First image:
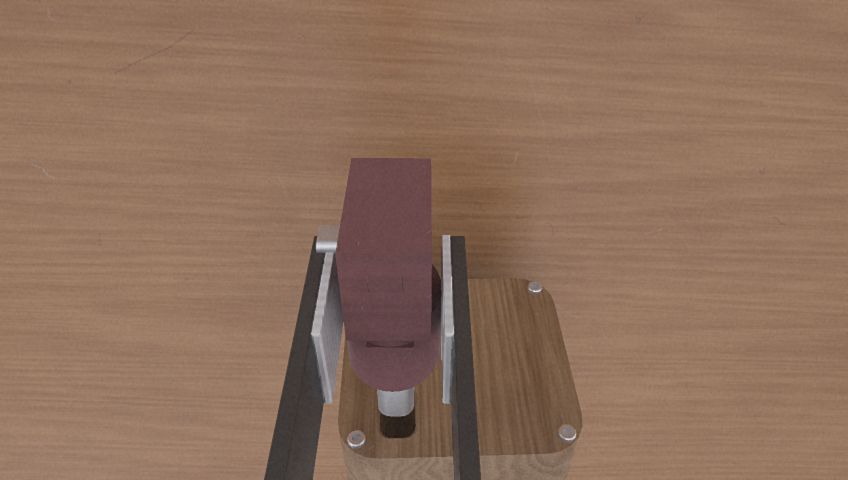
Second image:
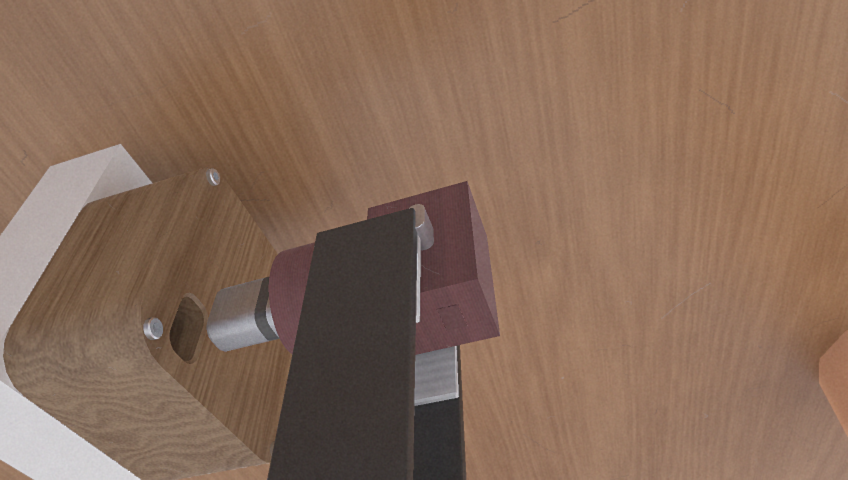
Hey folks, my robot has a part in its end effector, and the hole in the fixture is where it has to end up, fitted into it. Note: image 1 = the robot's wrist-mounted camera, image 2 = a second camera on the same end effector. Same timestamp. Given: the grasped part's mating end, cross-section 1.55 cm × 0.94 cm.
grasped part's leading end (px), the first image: (396, 392)
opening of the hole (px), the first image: (397, 410)
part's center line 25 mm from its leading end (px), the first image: (393, 330)
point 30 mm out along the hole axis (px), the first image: (393, 342)
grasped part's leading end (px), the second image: (221, 320)
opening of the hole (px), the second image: (190, 327)
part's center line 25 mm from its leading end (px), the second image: (317, 296)
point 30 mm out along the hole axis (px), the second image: (302, 300)
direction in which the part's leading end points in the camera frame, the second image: [-0.95, 0.25, 0.20]
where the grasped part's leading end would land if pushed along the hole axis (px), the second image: (190, 327)
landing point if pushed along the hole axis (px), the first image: (397, 411)
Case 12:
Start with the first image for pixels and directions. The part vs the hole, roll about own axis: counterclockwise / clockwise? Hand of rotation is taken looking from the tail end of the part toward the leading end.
clockwise
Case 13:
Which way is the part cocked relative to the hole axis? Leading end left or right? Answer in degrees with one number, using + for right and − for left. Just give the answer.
-0.3
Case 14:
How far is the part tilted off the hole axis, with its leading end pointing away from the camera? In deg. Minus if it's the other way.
-1.1
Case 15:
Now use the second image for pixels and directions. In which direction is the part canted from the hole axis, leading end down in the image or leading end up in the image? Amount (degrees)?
0.6 degrees down
